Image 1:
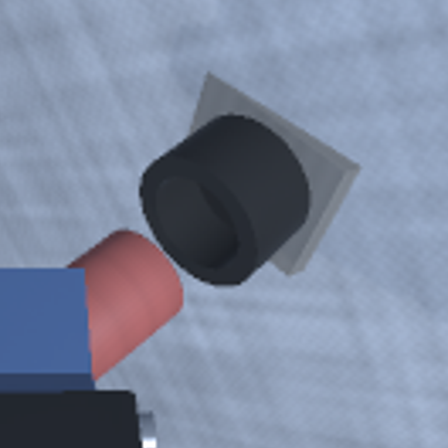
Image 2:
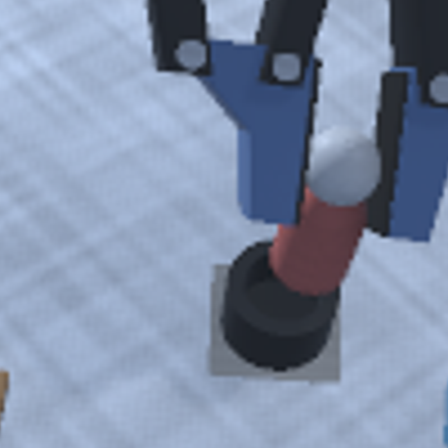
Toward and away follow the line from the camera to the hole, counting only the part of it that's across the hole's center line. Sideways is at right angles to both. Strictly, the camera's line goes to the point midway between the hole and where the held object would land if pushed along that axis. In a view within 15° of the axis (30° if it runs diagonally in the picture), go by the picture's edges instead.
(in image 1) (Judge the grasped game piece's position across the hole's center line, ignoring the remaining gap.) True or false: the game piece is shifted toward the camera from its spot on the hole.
False
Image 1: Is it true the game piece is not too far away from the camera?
No
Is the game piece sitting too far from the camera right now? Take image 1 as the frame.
Yes
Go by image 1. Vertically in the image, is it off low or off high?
Low
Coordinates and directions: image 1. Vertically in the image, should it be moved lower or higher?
Higher
